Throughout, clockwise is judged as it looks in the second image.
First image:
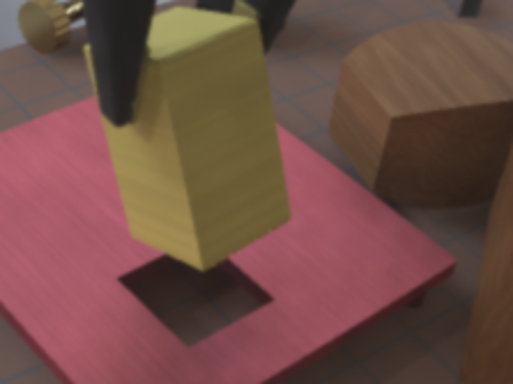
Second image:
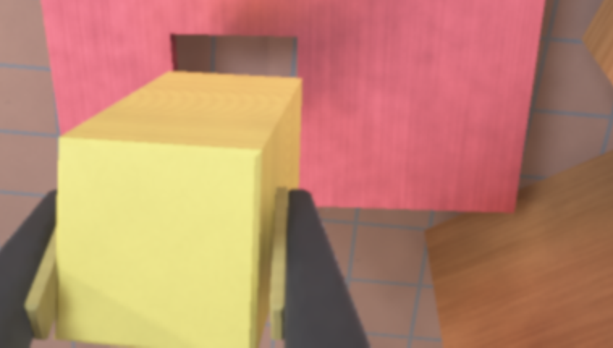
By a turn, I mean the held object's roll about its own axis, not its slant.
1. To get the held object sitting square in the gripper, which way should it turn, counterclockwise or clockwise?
Counterclockwise

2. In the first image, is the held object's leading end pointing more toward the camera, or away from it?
Away

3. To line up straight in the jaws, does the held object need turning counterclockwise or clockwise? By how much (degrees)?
Counterclockwise, 2 degrees
